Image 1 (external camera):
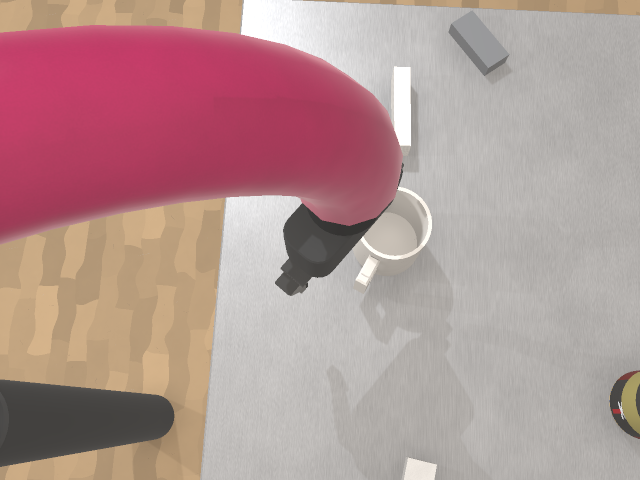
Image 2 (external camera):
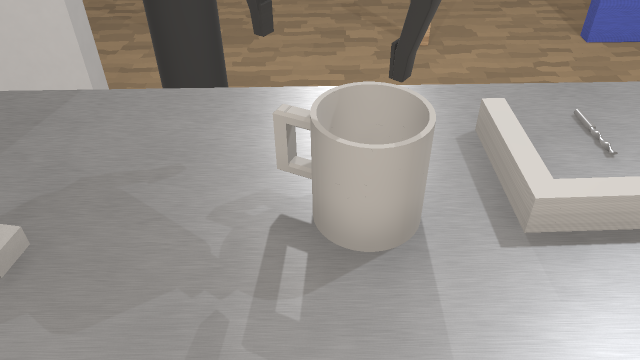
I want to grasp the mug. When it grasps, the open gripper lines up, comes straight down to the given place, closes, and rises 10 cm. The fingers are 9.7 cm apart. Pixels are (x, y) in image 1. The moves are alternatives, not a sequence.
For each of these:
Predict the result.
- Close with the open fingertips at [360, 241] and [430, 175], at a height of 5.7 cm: A finger hits the mug on the way in.
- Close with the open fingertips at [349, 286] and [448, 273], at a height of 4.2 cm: It's held firmly, and lifts cleanly.
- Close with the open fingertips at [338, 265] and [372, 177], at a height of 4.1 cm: It slips out as the fingers close.
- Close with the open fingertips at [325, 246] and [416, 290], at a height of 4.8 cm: It's held firmly, and lifts cleanly.
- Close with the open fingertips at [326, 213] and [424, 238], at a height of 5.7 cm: A finger hits the mug on the way in.
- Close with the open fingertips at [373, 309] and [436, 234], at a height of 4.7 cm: A finger catches its edge, and pushes it aside.
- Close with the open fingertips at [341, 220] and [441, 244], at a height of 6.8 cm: It's held firmly, and lifts cleanly.
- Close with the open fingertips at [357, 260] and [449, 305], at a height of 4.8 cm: It's held firmly, and lifts cleanly.
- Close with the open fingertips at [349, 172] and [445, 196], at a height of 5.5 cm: The fingers miss it, and close on air.
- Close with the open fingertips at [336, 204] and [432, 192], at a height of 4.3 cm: A finger catches its edge, and pushes it aside.
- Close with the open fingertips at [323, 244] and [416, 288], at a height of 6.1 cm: It's held firmly, and lifts cleanly.
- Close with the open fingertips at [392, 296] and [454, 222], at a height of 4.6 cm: The fingers miss it, and close on air.
